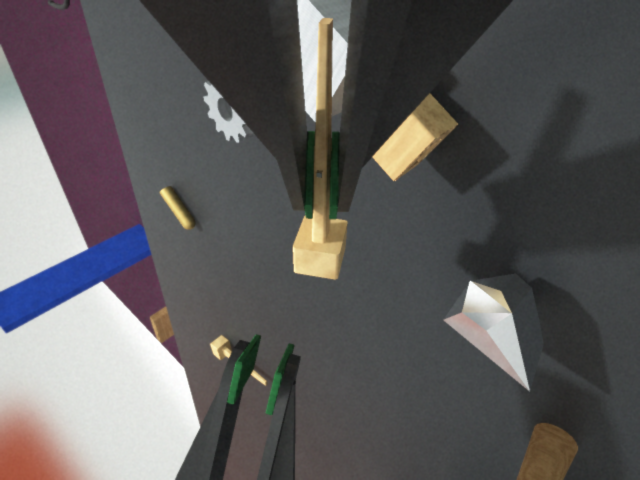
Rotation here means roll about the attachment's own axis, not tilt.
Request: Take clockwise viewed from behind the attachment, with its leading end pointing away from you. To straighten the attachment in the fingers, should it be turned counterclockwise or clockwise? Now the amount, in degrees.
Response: 10° counterclockwise
